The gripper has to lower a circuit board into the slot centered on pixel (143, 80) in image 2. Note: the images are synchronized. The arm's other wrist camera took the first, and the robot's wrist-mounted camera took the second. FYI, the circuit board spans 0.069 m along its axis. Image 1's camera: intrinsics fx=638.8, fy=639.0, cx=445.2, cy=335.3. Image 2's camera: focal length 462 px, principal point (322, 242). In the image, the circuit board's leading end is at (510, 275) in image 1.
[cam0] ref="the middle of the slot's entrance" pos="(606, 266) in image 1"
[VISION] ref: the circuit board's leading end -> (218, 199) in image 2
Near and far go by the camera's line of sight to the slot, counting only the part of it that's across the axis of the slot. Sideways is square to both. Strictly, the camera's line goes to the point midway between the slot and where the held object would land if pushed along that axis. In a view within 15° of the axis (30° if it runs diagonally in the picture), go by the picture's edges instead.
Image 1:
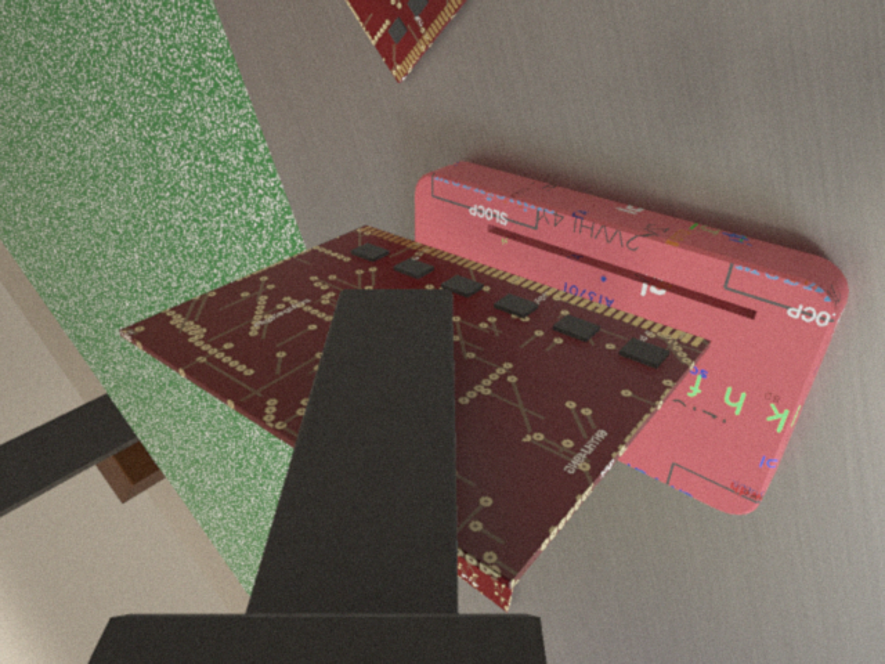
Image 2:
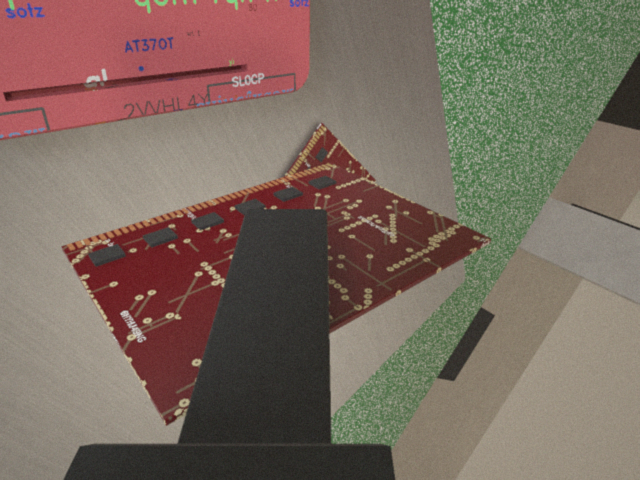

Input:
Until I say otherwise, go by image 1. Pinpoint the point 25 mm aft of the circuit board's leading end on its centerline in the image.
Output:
(441, 319)

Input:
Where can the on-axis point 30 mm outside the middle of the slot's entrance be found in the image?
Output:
(558, 302)

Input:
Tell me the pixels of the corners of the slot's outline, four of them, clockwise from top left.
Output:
(489, 224), (753, 309), (750, 319), (489, 232)

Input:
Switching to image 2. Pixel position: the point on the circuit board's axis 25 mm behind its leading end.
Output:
(260, 230)

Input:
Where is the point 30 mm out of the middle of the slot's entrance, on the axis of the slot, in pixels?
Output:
(174, 96)

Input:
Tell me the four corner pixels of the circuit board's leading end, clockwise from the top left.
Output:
(70, 243), (325, 163), (325, 167), (71, 248)

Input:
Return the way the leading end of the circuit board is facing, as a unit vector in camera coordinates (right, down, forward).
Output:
[-0.62, -0.42, 0.66]

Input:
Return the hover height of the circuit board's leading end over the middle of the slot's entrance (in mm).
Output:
66

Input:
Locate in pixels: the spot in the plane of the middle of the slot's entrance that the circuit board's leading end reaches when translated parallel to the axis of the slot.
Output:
(142, 143)

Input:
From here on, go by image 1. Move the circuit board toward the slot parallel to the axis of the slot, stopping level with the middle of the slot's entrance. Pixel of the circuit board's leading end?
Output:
(633, 197)

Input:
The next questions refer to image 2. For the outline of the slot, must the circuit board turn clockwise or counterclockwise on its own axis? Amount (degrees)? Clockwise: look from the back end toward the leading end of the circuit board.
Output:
1.5° clockwise

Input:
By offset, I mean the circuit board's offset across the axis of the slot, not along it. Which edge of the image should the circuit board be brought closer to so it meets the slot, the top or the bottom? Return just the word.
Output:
top

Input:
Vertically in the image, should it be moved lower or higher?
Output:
Higher

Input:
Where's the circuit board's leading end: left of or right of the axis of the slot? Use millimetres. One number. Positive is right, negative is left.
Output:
-5

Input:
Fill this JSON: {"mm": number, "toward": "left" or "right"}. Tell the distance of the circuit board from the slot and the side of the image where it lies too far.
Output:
{"mm": 5, "toward": "left"}

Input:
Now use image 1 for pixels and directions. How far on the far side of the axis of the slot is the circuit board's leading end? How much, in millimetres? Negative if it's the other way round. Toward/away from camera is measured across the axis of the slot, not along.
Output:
-21
